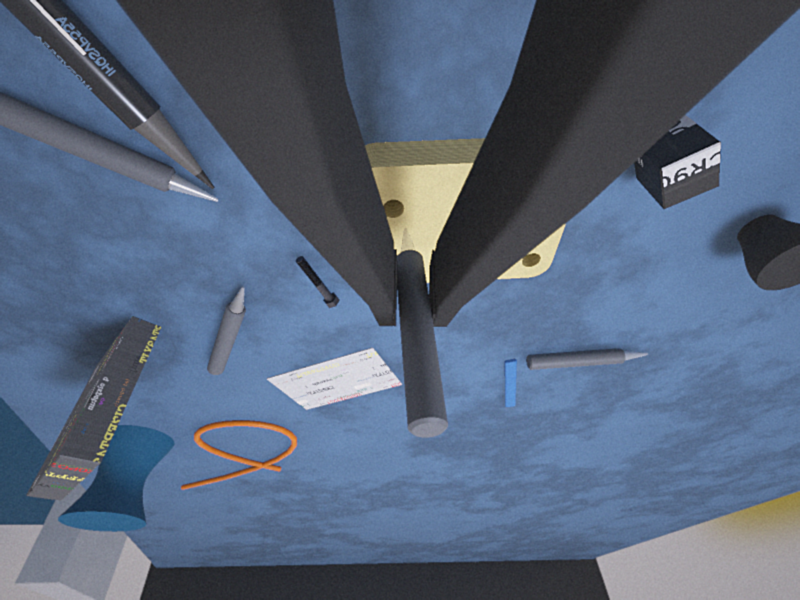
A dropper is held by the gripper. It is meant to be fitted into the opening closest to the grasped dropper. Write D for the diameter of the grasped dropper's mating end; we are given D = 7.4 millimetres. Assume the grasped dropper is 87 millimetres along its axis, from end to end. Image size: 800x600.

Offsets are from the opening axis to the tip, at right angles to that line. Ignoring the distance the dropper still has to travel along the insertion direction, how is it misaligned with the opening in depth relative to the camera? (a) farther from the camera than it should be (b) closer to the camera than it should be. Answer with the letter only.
a
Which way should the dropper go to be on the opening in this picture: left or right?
left
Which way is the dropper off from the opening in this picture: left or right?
right
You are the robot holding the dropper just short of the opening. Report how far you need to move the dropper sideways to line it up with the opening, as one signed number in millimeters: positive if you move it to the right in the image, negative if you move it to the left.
-4.3 mm
